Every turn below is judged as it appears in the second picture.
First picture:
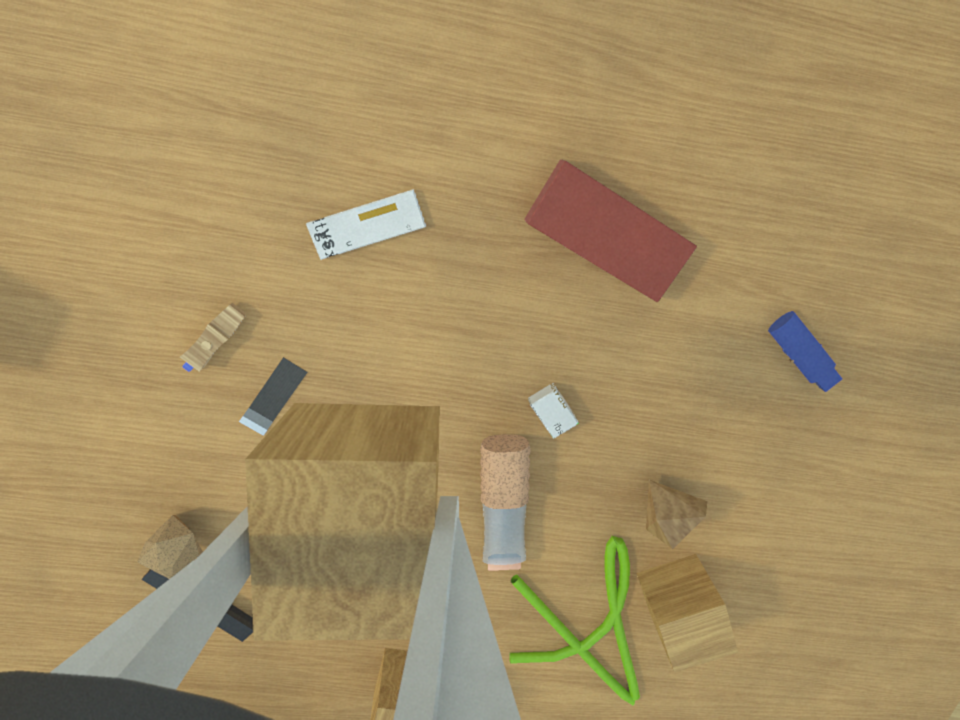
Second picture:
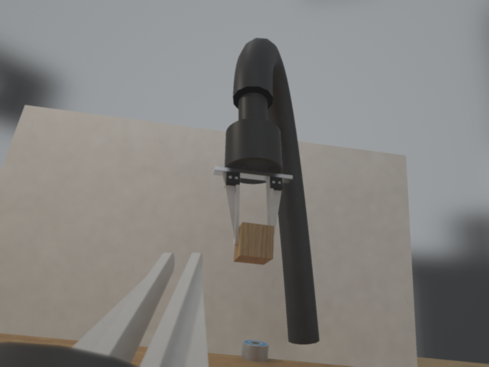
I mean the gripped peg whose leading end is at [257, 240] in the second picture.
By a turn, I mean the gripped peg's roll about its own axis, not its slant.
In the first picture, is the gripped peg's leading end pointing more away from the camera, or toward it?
away
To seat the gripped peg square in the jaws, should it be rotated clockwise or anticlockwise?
anticlockwise
